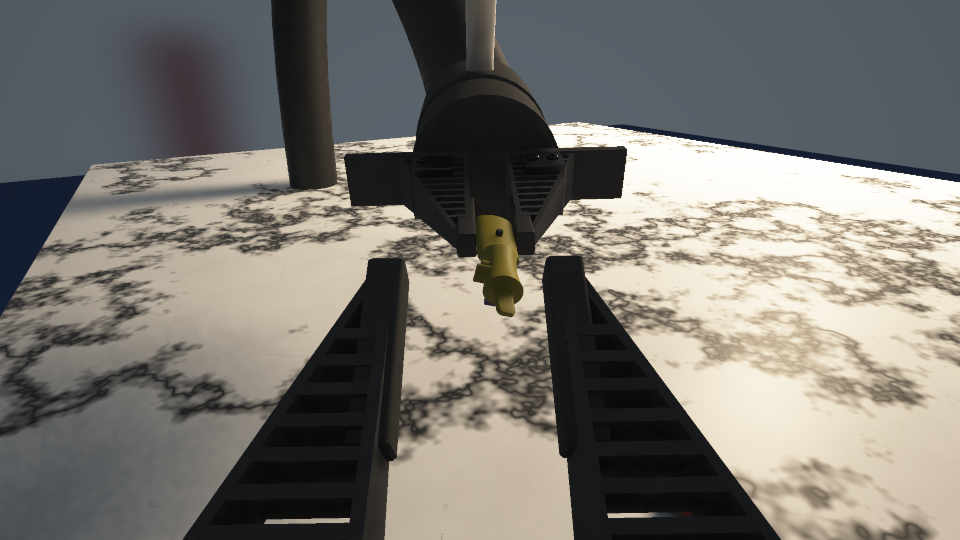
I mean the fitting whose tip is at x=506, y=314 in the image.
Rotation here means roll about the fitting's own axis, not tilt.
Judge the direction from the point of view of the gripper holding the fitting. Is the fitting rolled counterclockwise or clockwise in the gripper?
counterclockwise
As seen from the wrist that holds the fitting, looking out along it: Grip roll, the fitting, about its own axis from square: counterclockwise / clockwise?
counterclockwise
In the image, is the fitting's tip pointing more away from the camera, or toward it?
toward
